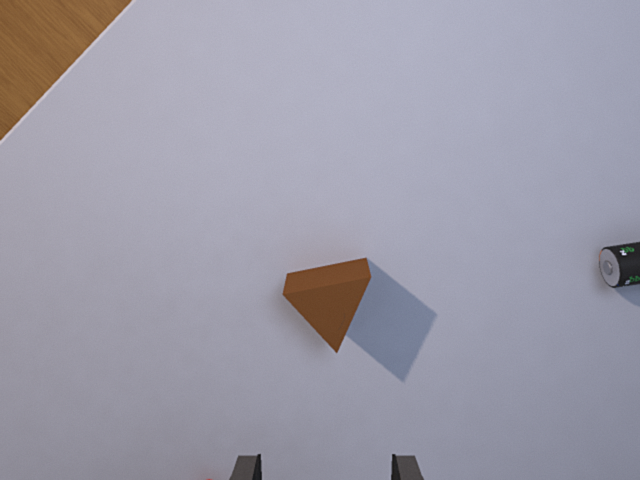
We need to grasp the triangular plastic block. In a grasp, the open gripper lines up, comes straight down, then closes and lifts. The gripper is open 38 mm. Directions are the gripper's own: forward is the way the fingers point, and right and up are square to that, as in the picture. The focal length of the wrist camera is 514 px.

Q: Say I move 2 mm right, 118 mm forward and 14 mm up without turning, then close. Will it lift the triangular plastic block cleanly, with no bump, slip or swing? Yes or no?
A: No
